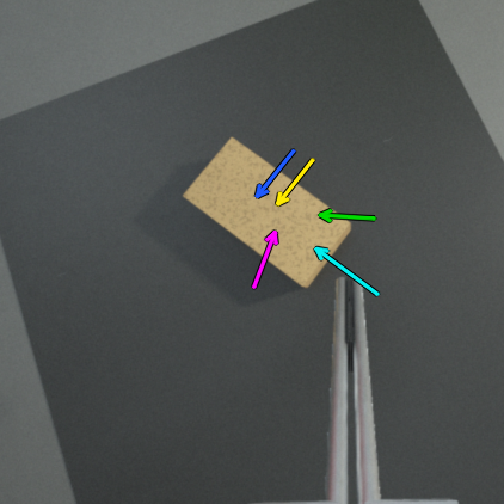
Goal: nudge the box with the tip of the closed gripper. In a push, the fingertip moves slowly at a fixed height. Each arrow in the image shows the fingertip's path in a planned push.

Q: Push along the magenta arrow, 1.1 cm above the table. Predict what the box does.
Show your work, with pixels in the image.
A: The push goes from [254, 286] to [274, 232].
In the image, it goes mostly up.
The center of mass is at [270, 213].
The push's line passes right of the center of mass.
Pushing up, right of the center of mass, turns it counterclockwise.
Answer: It slides, and turns counterclockwise by about 10° (seen from above).
